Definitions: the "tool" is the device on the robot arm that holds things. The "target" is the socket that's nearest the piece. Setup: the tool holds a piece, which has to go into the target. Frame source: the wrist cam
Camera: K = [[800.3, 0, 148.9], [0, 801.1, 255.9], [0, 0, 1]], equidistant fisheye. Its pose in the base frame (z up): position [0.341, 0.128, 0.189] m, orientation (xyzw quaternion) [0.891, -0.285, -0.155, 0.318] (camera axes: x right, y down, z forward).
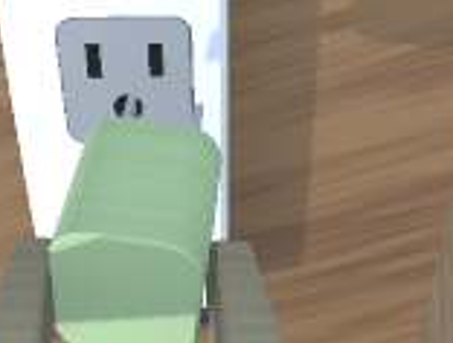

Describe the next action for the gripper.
Swing the piece's tail end 2° right and 8° closer to the camera, pivoting on its tip. Turn it 6° counterclockwise, as seen from its tail end. Move the piece 9.4 mm left and 2.2 mm closer to the camera. Then guide it straight in.

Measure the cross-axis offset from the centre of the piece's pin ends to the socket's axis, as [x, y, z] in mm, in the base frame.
[-4.8, 8.4, 0.0]

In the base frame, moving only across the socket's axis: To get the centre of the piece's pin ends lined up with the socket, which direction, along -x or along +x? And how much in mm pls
-x, 4.8 mm

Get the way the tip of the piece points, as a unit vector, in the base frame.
[0.13, 0.06, -0.99]

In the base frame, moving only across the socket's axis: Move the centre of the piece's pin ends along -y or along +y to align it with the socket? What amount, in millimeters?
+y, 8.4 mm

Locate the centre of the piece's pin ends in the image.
(164, 131)

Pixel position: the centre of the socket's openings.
(126, 82)

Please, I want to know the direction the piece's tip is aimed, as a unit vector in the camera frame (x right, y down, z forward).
[0.16, -0.74, 0.65]

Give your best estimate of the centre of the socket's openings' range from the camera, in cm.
16.6 cm

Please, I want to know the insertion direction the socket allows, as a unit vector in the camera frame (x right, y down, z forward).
[0.10, -0.65, 0.75]

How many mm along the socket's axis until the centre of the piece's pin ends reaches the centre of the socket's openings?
12.1 mm

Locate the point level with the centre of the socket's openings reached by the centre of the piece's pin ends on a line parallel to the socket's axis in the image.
(169, 100)
